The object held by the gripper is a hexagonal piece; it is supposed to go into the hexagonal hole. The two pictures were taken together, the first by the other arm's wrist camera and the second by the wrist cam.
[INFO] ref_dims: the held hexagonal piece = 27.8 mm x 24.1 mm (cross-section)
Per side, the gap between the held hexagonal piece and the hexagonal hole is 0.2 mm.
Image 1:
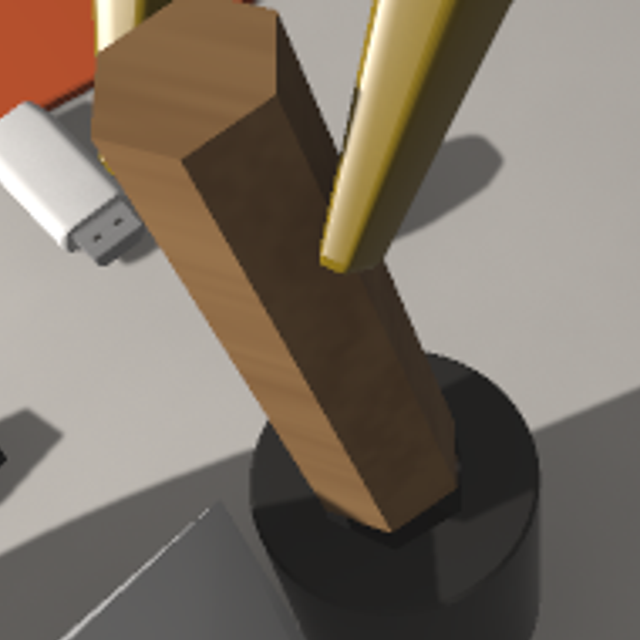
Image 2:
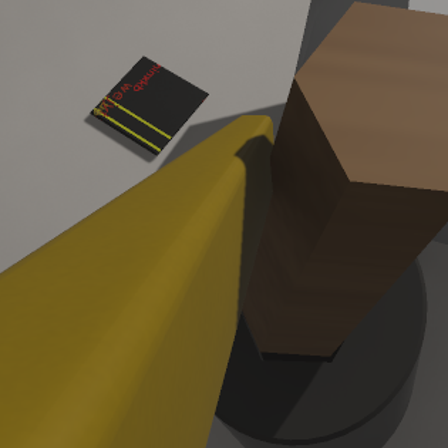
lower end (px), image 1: (390, 465)
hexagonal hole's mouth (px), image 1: (392, 478)
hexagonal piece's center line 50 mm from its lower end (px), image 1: (287, 271)
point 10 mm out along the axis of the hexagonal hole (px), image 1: (386, 451)
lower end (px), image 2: (299, 290)
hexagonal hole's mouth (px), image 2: (301, 298)
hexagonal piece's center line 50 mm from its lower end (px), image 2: (349, 200)
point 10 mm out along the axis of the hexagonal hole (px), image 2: (297, 283)
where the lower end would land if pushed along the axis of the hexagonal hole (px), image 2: (300, 298)
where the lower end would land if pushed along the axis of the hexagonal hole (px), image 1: (393, 478)
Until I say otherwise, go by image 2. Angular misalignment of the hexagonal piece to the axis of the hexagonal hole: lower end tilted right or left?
left
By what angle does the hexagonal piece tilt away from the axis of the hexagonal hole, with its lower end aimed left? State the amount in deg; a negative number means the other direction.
12
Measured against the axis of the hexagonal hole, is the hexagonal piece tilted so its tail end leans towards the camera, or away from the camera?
towards
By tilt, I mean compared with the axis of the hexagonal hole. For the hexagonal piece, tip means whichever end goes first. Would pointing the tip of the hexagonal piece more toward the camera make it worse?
No
